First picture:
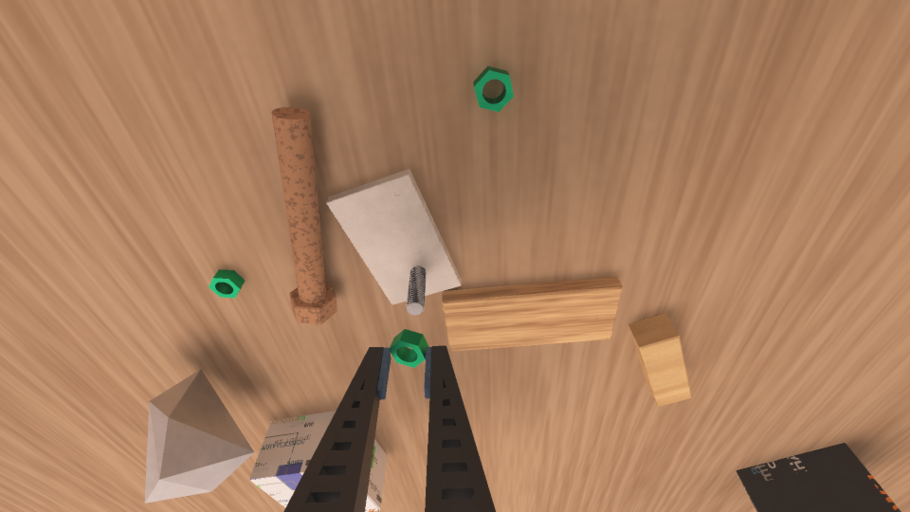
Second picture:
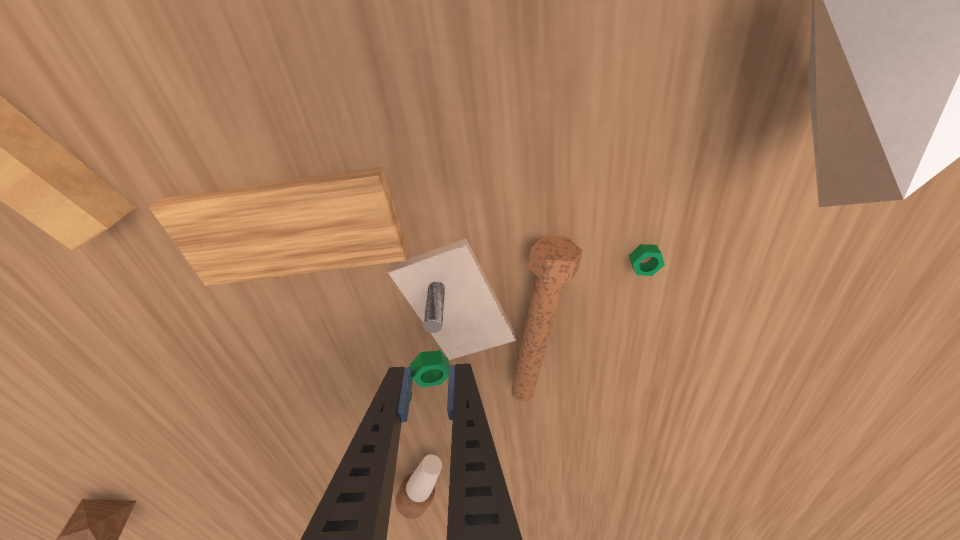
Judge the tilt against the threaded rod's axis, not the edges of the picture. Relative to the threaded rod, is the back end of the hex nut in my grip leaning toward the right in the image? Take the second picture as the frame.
Yes
